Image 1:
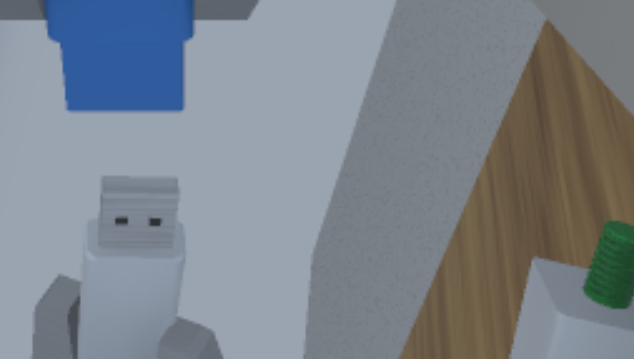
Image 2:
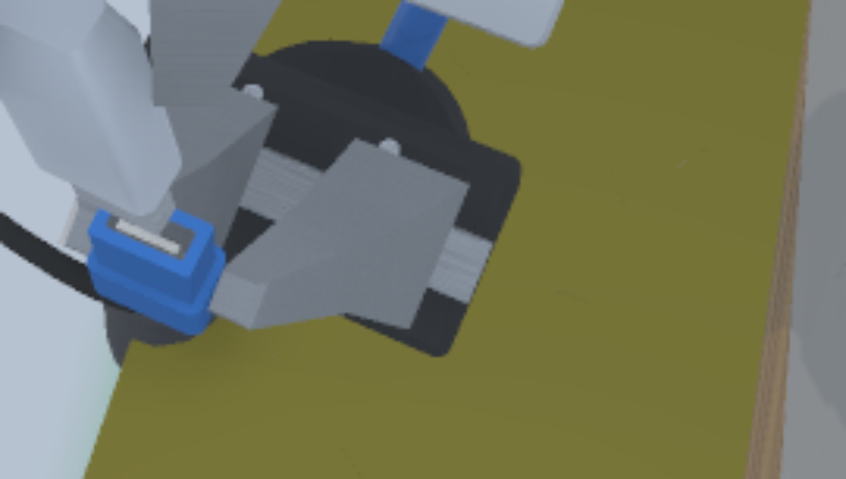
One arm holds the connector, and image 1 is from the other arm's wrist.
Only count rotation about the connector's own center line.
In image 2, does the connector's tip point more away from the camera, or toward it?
Away
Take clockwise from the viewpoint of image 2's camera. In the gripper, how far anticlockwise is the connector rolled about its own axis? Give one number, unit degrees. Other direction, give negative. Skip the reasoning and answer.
-30
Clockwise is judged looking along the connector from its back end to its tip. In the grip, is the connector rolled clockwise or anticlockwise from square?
Clockwise
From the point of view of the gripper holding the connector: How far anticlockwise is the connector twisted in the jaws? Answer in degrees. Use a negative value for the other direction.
-30
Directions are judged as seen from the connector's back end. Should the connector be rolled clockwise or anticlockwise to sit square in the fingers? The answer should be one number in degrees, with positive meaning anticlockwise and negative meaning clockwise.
30
